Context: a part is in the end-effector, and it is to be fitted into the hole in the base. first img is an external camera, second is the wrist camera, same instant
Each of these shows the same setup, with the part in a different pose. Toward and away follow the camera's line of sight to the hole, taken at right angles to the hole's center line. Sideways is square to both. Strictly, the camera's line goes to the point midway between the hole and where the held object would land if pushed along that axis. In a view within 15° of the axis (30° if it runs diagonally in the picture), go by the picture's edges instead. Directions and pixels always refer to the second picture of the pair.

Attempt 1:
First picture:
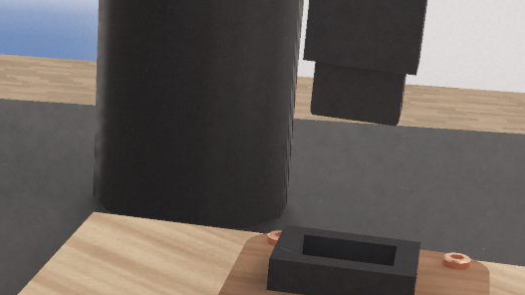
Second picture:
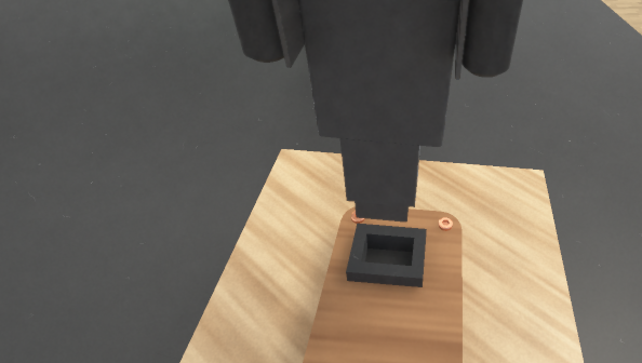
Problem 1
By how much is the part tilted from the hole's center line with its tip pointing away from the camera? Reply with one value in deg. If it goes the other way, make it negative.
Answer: 1
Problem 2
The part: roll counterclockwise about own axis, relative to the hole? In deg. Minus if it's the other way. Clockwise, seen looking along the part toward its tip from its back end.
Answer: 0
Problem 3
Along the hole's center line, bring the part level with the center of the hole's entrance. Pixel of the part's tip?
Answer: (384, 254)
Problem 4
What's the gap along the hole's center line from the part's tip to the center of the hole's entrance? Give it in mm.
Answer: 21.5 mm

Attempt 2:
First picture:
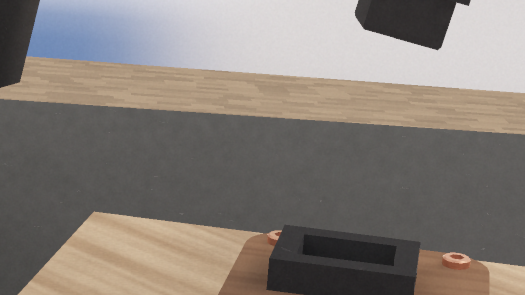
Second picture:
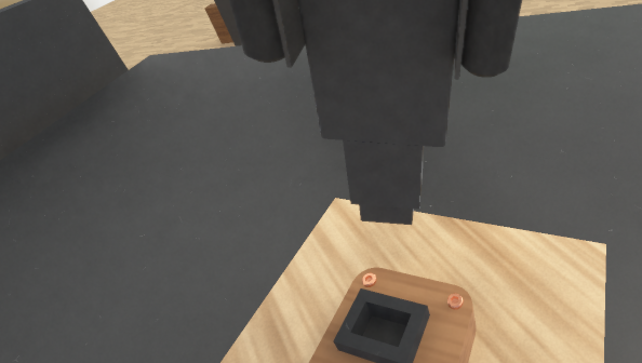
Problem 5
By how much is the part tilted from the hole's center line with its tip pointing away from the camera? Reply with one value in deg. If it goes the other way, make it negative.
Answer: 8
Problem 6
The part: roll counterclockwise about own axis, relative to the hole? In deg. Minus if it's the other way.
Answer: 16
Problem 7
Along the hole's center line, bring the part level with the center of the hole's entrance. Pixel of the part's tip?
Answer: (409, 282)
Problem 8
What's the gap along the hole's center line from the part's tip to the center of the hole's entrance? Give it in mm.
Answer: 31.2 mm

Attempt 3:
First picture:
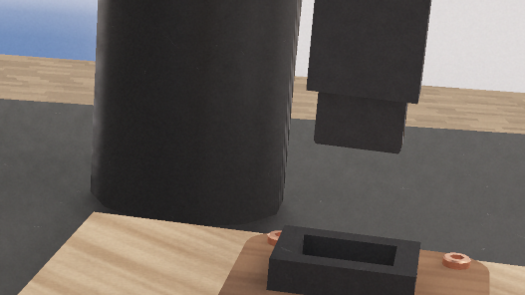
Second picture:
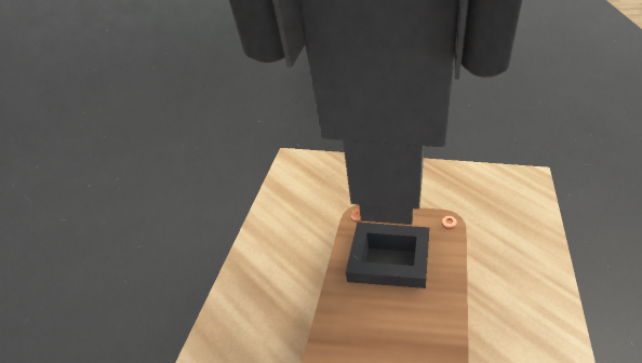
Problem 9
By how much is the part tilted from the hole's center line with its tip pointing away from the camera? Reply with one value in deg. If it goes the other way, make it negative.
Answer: 0
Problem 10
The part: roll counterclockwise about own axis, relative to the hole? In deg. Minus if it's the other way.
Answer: 0
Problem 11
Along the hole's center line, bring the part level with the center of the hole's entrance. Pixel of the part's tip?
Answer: (389, 248)
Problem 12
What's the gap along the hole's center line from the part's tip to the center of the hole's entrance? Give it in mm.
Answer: 16.9 mm

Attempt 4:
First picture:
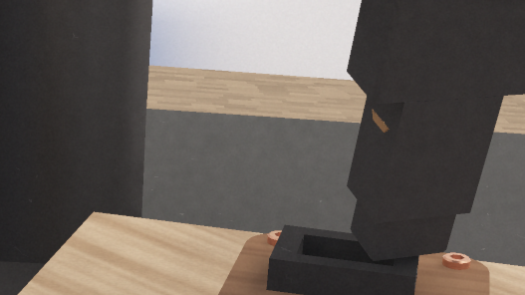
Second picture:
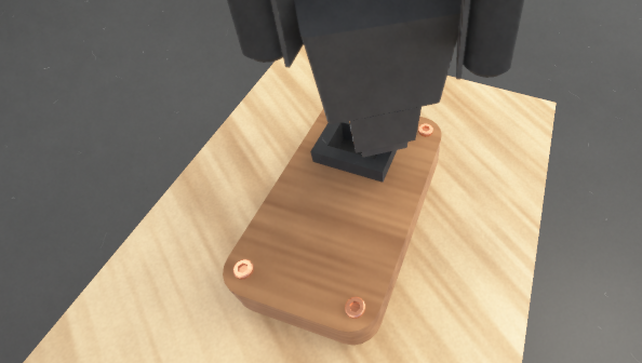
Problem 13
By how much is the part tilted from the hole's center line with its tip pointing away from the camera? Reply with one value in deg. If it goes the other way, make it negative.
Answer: 17
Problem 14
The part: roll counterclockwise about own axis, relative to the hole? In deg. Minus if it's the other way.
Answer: 33
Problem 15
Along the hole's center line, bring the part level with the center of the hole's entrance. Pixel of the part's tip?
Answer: (382, 145)
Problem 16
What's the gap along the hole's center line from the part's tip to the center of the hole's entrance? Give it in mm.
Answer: 2.0 mm

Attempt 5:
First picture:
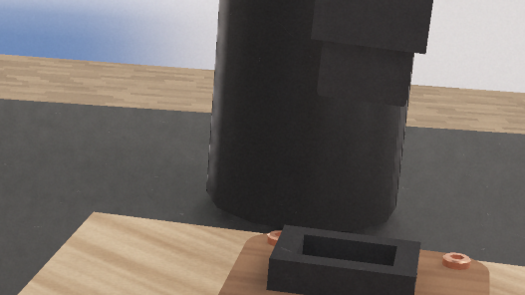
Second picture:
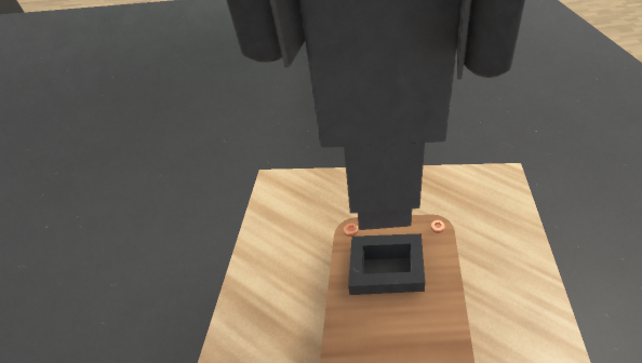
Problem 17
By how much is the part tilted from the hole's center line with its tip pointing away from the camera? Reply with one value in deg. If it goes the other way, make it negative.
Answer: -2
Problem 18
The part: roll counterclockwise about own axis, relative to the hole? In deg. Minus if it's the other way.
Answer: 4
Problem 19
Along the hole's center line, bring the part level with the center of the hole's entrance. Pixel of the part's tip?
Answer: (386, 268)
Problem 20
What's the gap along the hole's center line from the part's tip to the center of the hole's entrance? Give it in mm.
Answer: 24.6 mm

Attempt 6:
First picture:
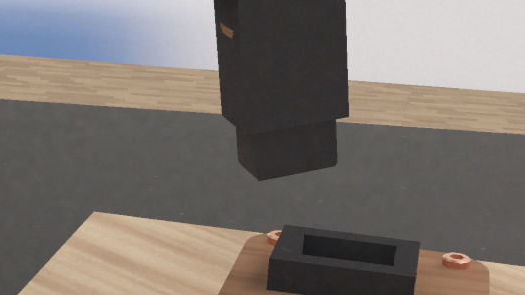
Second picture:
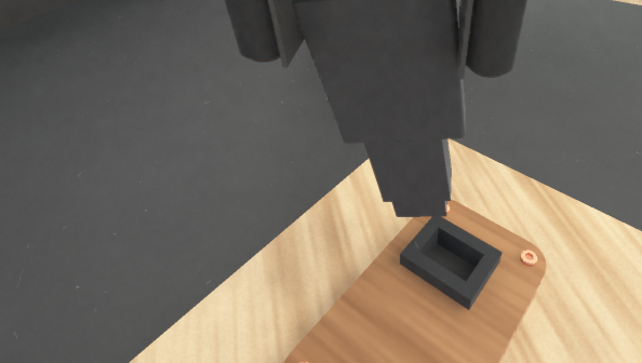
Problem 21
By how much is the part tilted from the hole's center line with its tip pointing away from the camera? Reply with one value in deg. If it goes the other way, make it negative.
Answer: 3
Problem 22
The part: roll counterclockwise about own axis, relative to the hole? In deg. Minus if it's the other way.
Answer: 31
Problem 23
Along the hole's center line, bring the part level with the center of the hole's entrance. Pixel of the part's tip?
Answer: (421, 231)
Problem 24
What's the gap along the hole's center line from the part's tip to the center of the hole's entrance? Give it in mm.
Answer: 11.8 mm
